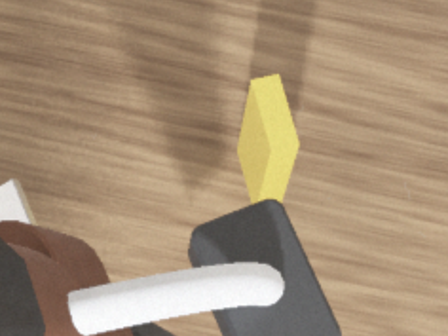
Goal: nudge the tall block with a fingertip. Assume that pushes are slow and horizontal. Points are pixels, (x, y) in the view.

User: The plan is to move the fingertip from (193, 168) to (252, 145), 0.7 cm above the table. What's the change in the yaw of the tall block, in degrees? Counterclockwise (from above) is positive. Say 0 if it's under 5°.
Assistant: -39
